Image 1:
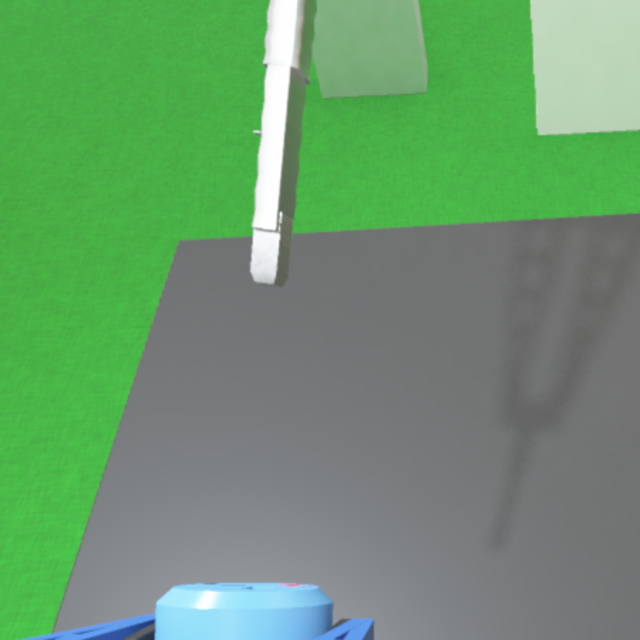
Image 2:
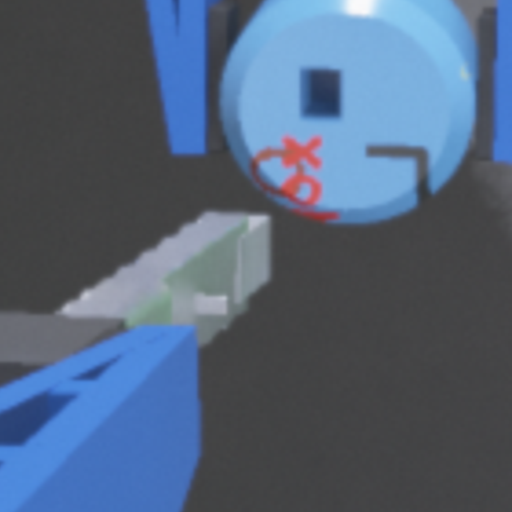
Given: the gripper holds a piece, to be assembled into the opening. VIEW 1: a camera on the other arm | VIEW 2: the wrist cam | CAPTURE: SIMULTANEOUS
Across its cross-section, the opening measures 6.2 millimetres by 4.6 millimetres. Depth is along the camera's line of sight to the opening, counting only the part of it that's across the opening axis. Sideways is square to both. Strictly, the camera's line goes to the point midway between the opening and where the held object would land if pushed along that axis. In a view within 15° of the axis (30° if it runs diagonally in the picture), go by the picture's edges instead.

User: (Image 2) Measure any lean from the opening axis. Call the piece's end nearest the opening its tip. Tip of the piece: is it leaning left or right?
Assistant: Right.
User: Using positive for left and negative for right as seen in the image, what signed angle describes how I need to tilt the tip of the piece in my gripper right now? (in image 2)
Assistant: 8°
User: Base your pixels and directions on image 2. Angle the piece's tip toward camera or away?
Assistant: toward
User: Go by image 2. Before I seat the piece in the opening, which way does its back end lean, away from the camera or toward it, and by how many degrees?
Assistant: Toward the camera, by 4 degrees.
